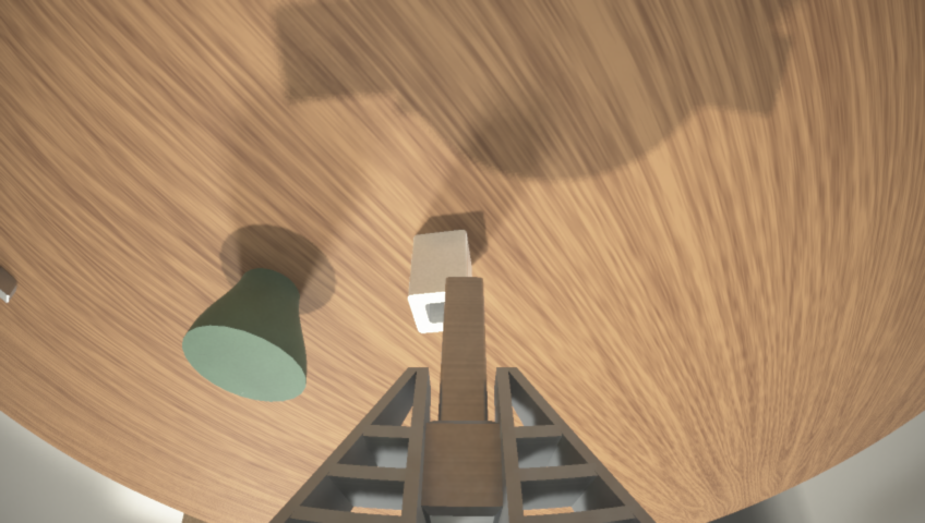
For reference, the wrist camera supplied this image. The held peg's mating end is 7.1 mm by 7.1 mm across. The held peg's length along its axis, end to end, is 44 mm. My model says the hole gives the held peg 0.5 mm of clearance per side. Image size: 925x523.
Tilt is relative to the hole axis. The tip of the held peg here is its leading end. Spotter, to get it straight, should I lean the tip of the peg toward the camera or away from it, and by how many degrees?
Toward the camera, 2.5°

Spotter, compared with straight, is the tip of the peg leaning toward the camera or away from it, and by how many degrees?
Away from the camera, 2.5°

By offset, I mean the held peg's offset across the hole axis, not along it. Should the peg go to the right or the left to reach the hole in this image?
The left

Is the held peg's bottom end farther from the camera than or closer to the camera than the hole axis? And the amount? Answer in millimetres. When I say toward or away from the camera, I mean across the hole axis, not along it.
Closer, 23.1 mm

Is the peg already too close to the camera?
Yes

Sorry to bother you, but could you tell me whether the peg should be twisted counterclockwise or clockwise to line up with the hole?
Counterclockwise

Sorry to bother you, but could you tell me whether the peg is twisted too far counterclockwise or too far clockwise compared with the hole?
Clockwise

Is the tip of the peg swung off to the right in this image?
Yes.

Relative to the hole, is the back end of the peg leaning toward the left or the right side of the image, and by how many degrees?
Toward the left side, 1.8 degrees
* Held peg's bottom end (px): (464, 290)
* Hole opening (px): (442, 312)
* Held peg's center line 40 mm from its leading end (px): (462, 496)
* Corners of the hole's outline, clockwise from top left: (423, 303), (456, 300), (460, 321), (429, 323)
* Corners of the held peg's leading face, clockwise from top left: (445, 276), (483, 277), (482, 303), (446, 303)
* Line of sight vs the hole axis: 49.6°
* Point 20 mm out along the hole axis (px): (441, 380)

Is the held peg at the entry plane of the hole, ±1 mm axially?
No
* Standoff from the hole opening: 14.2 mm
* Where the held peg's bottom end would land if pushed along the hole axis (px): (462, 242)
